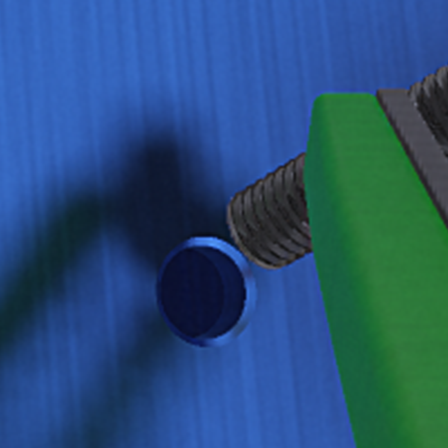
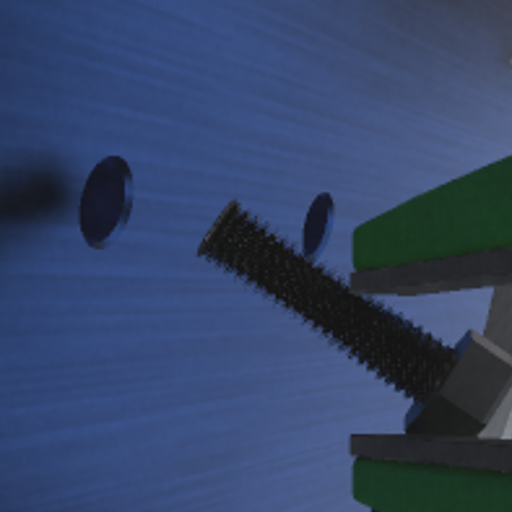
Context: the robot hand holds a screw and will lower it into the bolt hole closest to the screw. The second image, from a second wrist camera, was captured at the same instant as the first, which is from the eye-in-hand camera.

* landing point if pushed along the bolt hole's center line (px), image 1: (203, 239)
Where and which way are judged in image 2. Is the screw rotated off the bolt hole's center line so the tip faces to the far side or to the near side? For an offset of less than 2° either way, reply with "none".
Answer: near side
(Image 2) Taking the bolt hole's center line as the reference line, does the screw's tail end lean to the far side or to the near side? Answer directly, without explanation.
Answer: far side
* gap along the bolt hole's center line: 11.3 mm
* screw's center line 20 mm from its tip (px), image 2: (362, 327)
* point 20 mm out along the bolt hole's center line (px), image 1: (307, 287)
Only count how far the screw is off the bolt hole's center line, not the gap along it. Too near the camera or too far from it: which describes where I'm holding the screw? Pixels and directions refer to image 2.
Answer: Too far from it.
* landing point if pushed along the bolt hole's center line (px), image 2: (131, 207)
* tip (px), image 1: (256, 232)
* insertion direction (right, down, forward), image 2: [-0.84, -0.26, 0.49]
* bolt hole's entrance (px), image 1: (206, 291)
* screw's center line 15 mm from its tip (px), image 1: (383, 158)
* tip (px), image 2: (214, 226)
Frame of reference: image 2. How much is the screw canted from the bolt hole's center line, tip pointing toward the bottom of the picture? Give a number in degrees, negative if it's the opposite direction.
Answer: -21
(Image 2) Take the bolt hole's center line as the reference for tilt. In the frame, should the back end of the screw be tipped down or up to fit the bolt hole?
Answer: up
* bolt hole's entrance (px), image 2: (107, 202)
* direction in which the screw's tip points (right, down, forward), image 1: [-0.57, 0.50, 0.66]
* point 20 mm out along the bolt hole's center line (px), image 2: (262, 238)
